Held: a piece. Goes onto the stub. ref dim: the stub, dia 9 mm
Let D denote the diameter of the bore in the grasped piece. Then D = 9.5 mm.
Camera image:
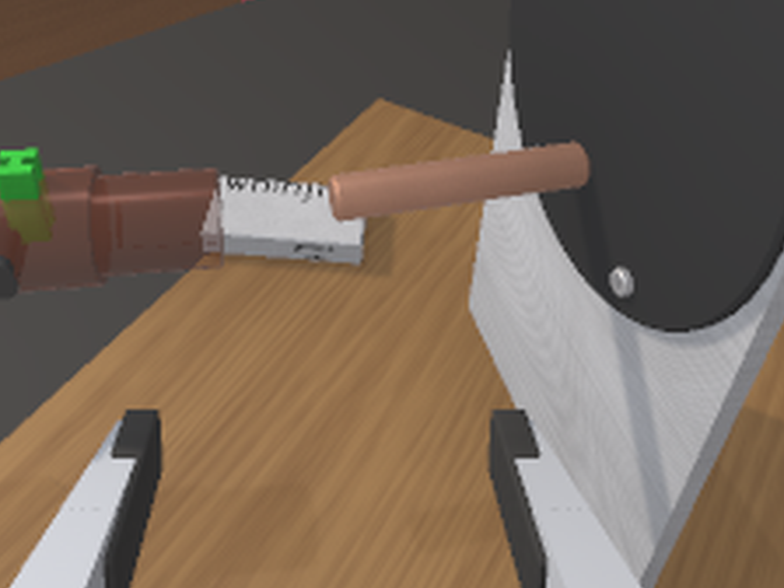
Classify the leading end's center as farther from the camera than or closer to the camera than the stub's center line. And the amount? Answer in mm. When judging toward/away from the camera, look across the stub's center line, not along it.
Unclear from this view: somewhere between 2.0 mm farther and 18.0 mm farther. A closer look or another angle would help.
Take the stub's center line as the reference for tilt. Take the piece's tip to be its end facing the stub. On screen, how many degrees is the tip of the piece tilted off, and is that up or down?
4°, down
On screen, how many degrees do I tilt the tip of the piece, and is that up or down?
4°, up
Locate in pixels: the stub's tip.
(332, 198)
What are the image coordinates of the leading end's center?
(220, 217)
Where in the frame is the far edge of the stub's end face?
(328, 199)
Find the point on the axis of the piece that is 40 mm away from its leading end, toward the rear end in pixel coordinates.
(10, 232)
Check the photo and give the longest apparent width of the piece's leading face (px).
99 px
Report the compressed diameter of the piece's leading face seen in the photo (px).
4 px
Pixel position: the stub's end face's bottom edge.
(335, 218)
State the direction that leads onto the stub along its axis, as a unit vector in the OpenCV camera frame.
[0.98, -0.13, 0.18]
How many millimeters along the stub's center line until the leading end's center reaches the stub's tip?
20.9 mm
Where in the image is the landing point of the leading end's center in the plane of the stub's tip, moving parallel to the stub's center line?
(325, 202)
